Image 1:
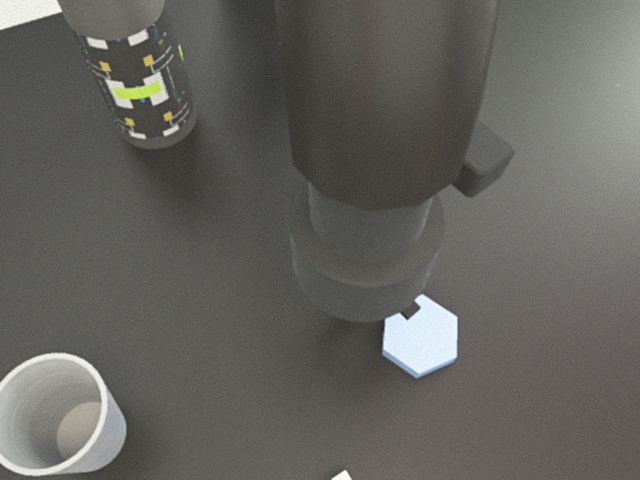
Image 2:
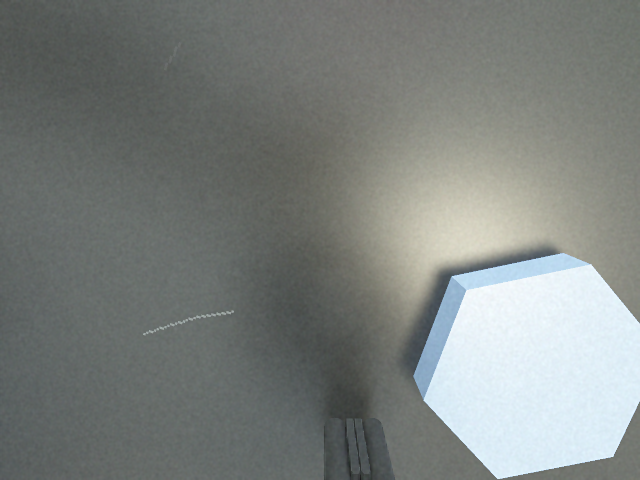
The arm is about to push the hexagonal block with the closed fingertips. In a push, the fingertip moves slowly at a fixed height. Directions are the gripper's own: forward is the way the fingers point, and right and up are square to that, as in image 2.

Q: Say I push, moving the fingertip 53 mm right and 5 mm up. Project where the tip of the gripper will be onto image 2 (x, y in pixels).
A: (559, 429)

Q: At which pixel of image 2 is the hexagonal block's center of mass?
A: (530, 364)

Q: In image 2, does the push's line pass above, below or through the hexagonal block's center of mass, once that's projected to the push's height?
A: Below it

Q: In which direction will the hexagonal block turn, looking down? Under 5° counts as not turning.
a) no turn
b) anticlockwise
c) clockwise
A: b
